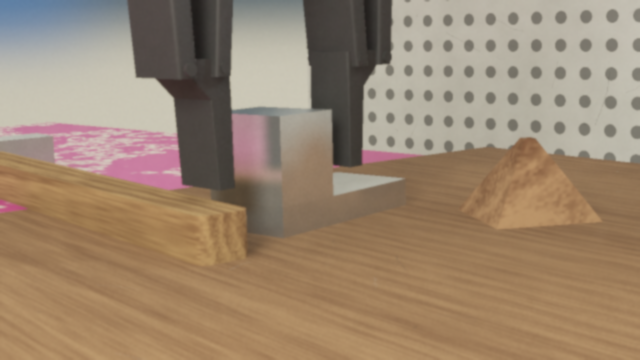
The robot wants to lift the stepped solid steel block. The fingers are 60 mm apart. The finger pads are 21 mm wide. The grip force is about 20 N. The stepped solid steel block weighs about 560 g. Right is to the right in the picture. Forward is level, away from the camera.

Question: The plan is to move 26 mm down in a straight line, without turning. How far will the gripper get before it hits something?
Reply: About 6 mm
